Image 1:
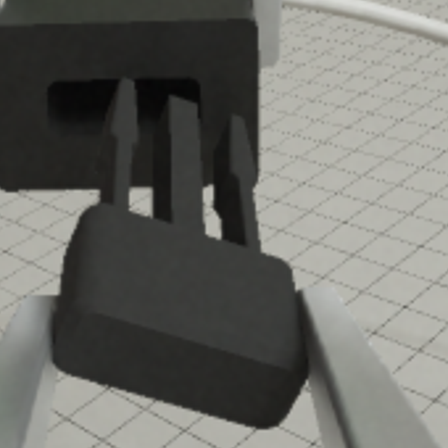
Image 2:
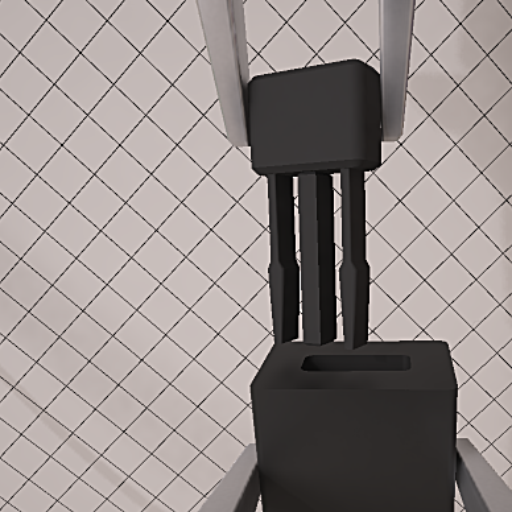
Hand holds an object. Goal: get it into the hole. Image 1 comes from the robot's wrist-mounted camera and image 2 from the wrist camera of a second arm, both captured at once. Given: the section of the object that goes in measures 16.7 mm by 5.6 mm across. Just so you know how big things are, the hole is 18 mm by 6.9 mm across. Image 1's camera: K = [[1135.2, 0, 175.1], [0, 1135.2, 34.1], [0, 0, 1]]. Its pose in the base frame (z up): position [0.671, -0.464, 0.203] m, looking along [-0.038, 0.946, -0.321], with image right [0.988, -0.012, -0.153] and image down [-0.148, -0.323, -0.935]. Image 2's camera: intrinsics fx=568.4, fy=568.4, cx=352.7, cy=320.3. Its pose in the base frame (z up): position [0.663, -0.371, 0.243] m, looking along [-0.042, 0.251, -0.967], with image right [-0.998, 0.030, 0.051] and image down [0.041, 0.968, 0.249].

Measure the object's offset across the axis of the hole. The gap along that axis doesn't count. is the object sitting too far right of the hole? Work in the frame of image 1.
yes

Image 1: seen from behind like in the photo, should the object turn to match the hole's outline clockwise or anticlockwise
anticlockwise

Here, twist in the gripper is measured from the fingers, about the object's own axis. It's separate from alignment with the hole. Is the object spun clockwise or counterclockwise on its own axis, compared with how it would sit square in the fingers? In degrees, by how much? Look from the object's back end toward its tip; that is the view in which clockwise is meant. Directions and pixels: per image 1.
clockwise, 22 degrees

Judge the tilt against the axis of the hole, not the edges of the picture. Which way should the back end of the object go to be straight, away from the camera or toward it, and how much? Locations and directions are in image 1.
Toward the camera, 10 degrees.

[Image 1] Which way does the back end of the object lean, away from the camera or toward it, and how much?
Away from the camera, 10 degrees.

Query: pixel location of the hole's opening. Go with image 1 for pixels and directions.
(124, 106)

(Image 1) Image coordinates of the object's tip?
(174, 117)

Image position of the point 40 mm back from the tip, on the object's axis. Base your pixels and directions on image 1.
(180, 350)

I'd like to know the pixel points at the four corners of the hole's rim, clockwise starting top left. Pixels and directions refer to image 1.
(45, 80), (200, 76), (201, 132), (49, 136)

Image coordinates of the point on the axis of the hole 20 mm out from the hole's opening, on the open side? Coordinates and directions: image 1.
(117, 170)

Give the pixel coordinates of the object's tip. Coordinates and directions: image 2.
(320, 343)

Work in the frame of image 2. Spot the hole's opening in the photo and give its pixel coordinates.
(356, 362)

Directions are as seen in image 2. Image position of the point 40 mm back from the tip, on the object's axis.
(313, 90)

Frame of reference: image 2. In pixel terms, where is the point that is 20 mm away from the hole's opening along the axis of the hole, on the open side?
(352, 243)

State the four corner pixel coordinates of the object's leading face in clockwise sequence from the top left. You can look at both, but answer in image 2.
(273, 343), (291, 337), (368, 343), (353, 349)

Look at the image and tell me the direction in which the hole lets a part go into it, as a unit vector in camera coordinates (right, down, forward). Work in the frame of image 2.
[0.03, 0.95, 0.32]

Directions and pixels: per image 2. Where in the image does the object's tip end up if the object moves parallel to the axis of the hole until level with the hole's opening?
(321, 362)

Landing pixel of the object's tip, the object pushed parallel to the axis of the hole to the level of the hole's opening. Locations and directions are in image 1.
(174, 108)
